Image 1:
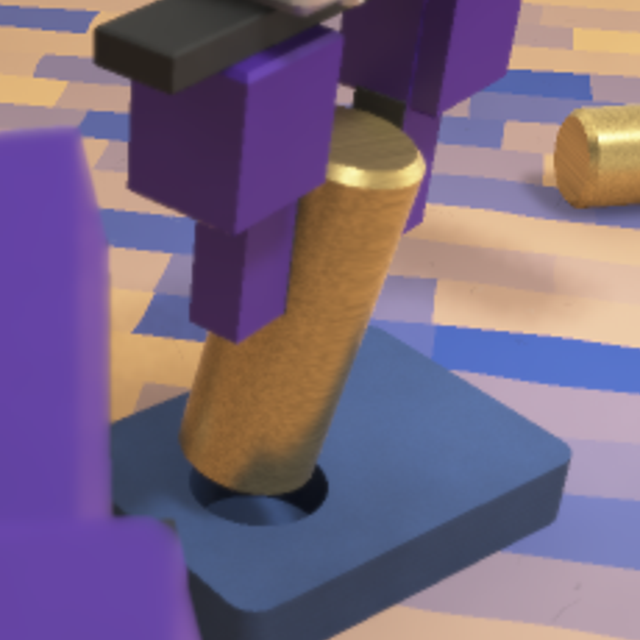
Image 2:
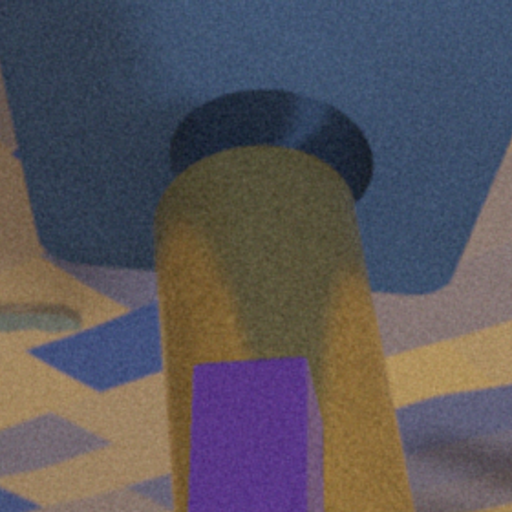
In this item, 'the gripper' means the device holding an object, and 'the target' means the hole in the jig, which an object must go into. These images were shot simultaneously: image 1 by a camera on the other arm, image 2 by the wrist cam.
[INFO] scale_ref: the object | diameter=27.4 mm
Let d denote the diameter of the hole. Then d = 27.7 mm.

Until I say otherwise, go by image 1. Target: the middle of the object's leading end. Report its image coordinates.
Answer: (243, 456)
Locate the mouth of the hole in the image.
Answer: (258, 482)
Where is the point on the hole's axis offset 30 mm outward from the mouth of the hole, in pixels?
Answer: (268, 354)
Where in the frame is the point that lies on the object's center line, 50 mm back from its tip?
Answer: (316, 236)
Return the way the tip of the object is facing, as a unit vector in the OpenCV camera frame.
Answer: [-0.19, 0.75, 0.64]
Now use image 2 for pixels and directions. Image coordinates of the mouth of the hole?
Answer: (271, 166)
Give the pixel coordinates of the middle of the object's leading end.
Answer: (253, 216)
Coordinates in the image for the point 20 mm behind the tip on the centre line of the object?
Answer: (269, 332)
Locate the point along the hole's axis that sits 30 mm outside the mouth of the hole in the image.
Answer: (259, 361)
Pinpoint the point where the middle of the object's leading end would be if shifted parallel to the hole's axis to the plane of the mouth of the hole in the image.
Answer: (256, 177)
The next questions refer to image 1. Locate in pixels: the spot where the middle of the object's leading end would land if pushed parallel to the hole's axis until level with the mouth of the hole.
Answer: (242, 482)
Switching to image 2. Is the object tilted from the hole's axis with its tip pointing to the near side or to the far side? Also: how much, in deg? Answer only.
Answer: far side, 8°
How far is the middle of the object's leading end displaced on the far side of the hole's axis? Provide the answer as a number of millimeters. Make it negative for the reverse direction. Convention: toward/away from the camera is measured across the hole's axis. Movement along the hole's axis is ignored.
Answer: 2.5
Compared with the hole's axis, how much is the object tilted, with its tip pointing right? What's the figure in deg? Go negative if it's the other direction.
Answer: -9
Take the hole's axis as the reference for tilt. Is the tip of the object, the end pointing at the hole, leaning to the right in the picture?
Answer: No
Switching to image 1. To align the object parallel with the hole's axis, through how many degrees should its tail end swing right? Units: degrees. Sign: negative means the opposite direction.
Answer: -12
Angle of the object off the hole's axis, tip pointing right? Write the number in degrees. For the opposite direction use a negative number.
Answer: -12
